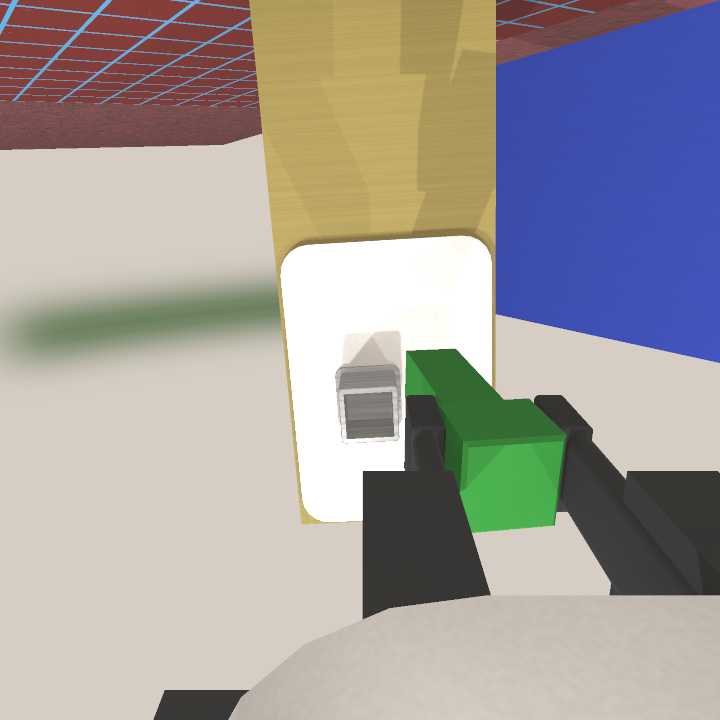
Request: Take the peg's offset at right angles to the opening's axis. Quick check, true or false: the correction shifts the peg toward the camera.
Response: False

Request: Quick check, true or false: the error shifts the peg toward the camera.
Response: True

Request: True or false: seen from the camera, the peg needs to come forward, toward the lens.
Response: False

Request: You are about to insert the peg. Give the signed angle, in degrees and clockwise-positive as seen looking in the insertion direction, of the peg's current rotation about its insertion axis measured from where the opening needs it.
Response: +3°

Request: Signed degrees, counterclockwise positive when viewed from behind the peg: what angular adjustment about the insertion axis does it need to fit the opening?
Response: +3

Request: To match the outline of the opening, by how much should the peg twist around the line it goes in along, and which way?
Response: Anticlockwise, 3°.

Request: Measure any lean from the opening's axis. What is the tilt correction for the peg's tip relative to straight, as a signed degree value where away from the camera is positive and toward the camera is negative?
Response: +5°

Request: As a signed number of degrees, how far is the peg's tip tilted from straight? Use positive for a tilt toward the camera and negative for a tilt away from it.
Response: +5°

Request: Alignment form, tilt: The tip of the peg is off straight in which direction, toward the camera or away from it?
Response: The tip is off straight by 5° toward the camera.

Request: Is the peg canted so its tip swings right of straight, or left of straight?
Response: Left

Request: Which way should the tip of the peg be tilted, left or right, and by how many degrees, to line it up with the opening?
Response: Right, 8 degrees

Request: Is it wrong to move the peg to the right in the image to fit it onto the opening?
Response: Yes

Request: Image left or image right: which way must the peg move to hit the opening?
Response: Image left
